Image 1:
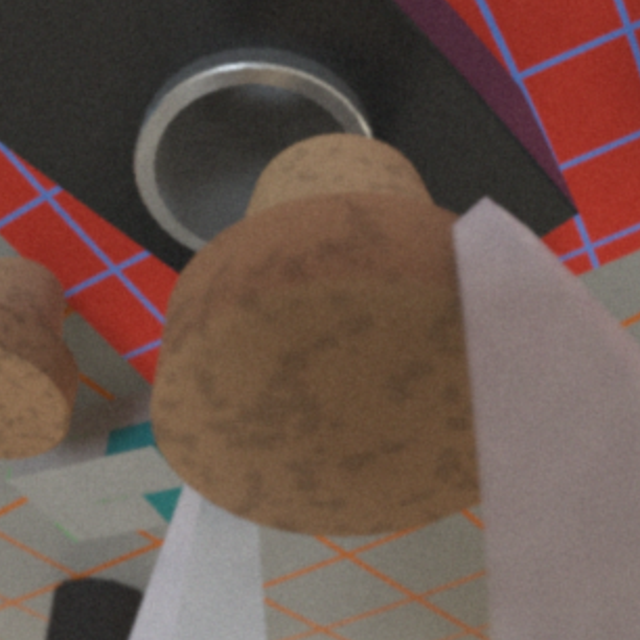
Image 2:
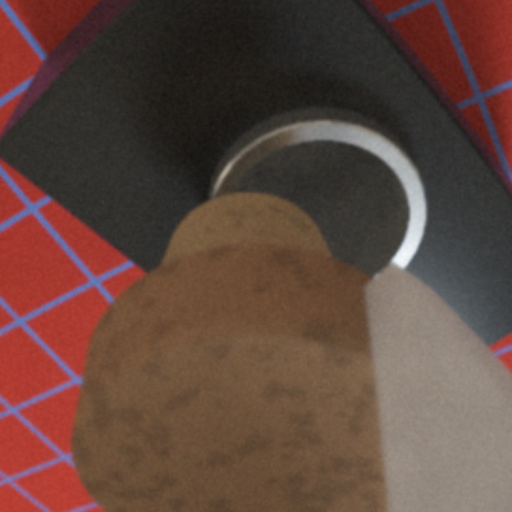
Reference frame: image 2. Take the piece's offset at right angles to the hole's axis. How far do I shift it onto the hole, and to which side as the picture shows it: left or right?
12 mm to the right
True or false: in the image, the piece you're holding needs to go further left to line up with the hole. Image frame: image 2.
False
